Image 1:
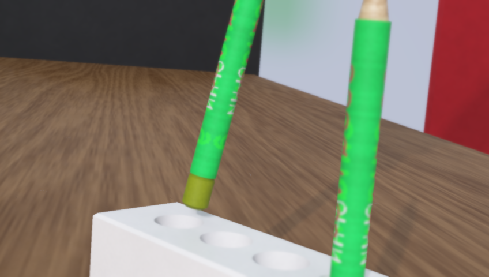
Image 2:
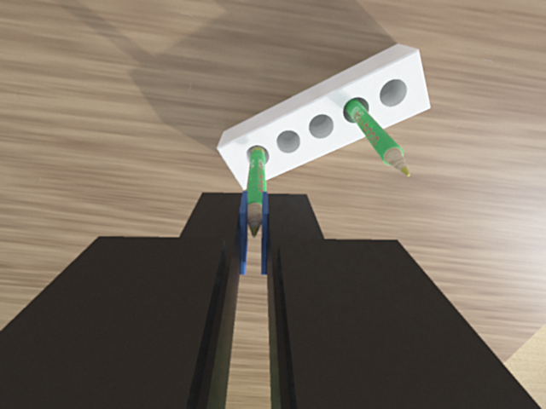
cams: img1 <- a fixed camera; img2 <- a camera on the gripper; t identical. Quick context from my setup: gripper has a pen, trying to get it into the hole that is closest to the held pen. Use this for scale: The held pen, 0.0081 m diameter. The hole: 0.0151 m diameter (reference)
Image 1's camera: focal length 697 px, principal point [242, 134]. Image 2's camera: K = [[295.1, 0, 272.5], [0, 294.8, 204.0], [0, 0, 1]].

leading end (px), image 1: [194, 206]
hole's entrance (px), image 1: [179, 221]
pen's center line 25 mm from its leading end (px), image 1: [215, 127]
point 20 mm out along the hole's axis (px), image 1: [183, 156]
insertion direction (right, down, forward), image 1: [-0.08, 0.99, 0.14]
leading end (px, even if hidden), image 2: [257, 152]
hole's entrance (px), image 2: [257, 156]
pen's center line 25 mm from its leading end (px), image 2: [257, 163]
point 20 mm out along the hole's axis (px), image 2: [255, 171]
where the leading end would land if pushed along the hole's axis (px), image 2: [258, 149]
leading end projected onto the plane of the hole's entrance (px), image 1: [193, 221]
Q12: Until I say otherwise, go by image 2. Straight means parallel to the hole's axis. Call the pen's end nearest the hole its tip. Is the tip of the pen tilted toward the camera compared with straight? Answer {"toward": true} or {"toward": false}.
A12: {"toward": false}
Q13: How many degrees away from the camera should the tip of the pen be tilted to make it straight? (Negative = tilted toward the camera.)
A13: -11°
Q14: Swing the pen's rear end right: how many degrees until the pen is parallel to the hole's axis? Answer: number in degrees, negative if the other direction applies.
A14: -1
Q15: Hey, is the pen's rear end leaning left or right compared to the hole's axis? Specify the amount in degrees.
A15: 1 deg right
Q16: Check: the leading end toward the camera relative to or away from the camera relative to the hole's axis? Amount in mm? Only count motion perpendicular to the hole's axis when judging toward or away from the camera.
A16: 4.3 mm toward
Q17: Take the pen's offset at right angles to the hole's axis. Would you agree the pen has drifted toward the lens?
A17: Yes
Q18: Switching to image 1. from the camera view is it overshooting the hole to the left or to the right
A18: to the right
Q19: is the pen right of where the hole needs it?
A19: yes
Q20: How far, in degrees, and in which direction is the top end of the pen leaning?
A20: 11° to the right
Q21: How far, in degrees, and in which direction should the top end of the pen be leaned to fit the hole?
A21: 11° to the left
